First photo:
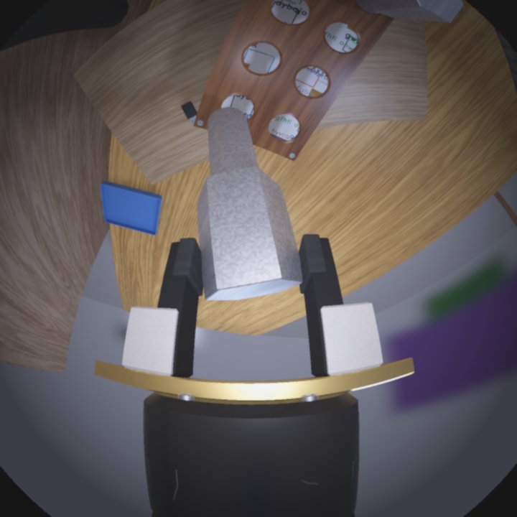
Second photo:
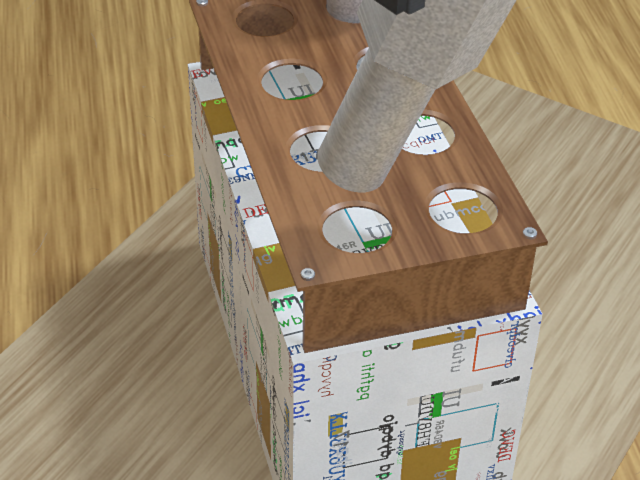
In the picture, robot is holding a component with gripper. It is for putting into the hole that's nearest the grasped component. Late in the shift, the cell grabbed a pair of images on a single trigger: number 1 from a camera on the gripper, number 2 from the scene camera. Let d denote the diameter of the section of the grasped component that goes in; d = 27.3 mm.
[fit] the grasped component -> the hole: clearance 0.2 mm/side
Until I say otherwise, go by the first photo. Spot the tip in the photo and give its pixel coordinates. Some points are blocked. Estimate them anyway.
(227, 122)

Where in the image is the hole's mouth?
(237, 109)

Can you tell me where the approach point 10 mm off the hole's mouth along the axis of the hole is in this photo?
(236, 112)

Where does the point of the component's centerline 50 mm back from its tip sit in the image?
(234, 172)

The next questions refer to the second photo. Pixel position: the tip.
(351, 164)

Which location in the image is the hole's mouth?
(357, 227)

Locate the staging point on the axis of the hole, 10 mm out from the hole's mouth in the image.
(358, 208)

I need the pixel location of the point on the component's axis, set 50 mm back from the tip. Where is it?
(399, 72)

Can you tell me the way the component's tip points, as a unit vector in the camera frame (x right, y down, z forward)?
[-0.32, 0.60, 0.74]

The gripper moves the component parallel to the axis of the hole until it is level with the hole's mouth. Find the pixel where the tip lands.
(349, 233)

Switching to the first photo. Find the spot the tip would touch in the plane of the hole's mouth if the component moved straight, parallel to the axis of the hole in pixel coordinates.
(231, 110)

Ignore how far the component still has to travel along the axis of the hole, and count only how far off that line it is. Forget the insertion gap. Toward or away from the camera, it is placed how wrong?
Too far away from the camera

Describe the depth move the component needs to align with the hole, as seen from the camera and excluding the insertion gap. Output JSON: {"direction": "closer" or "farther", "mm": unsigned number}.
{"direction": "closer", "mm": 2.2}

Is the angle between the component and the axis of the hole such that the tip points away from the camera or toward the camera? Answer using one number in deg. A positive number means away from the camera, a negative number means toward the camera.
-14

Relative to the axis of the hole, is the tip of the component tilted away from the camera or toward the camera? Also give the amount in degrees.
toward, 14°

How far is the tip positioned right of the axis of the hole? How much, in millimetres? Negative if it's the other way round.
-4.4

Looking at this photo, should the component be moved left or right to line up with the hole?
It should be moved right.
